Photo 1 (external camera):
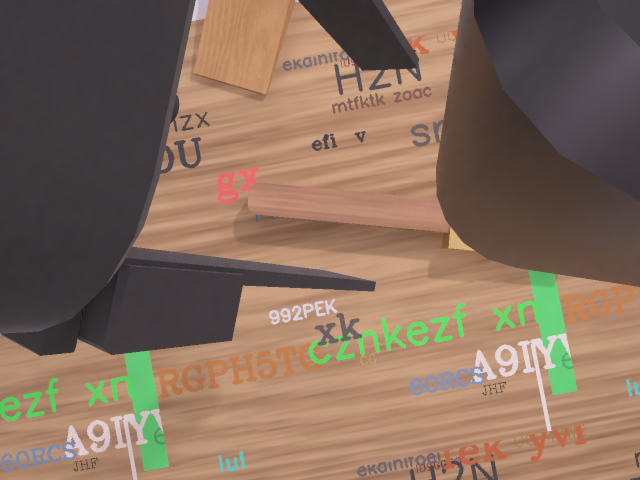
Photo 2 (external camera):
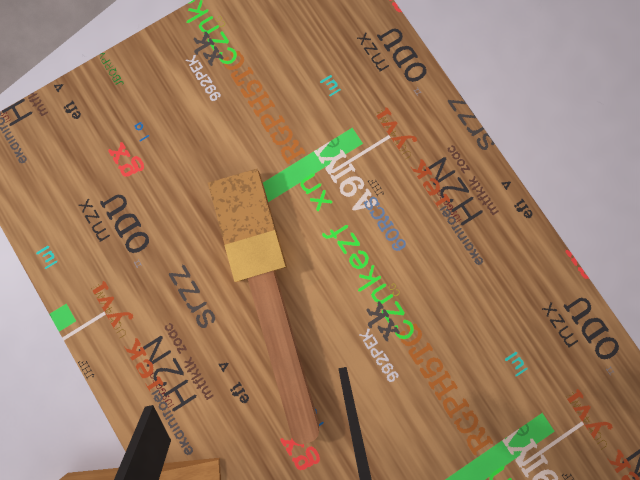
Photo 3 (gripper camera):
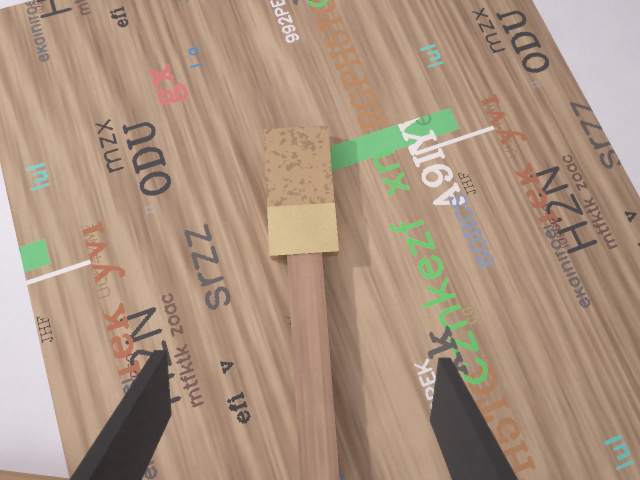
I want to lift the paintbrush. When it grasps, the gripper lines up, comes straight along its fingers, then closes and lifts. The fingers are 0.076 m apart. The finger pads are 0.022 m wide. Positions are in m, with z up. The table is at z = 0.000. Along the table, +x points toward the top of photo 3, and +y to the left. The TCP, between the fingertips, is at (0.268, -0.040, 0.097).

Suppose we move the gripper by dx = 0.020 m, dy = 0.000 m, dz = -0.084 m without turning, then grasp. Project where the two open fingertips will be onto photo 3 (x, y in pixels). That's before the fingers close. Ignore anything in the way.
(225, 320) and (379, 325)

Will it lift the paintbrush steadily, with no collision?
Yes.

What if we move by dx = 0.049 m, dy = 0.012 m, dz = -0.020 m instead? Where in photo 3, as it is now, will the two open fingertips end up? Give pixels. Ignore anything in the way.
(164, 232) and (376, 239)

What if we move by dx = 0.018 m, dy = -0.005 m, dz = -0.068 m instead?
(230, 325) and (398, 330)
